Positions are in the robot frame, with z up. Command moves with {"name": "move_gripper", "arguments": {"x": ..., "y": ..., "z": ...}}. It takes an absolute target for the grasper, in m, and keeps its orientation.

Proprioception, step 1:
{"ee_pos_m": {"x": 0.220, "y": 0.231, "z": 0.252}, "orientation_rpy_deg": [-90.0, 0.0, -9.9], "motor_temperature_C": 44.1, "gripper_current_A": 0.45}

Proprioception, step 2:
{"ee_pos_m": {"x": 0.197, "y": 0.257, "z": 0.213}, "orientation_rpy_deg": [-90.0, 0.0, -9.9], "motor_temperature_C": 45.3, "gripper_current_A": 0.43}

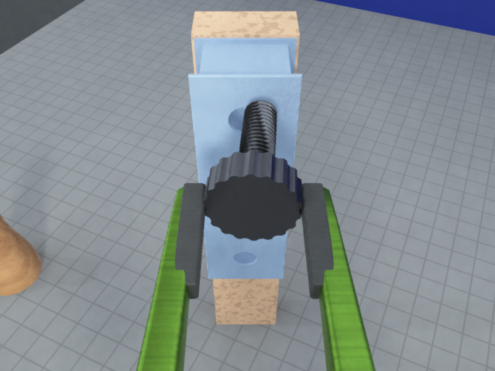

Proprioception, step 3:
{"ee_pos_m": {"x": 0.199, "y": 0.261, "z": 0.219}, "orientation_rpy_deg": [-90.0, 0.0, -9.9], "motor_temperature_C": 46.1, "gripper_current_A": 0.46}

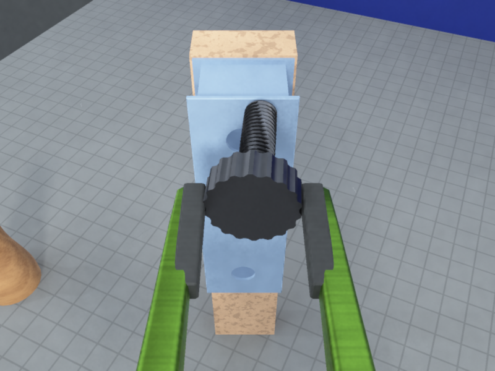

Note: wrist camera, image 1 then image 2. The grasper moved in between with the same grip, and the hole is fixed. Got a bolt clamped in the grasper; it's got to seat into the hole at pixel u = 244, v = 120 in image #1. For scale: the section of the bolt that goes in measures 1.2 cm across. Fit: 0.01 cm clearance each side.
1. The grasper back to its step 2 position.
{"name": "move_gripper", "arguments": {"x": 0.197, "y": 0.257, "z": 0.213}}
